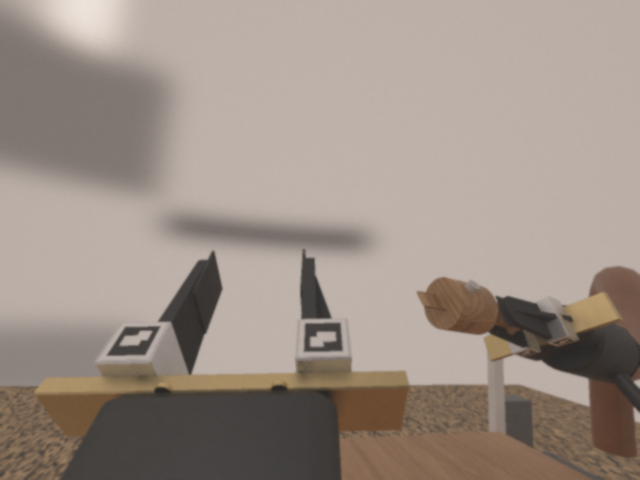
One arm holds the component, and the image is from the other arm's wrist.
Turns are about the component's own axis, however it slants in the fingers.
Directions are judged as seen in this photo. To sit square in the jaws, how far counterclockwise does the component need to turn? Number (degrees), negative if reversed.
-15.9
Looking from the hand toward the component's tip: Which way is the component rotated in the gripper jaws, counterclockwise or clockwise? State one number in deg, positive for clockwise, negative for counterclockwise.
+15.9
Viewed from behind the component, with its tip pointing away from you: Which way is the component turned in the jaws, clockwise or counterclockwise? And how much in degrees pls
15.9° clockwise
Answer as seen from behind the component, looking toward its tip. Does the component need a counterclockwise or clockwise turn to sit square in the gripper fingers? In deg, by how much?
15.9° counterclockwise
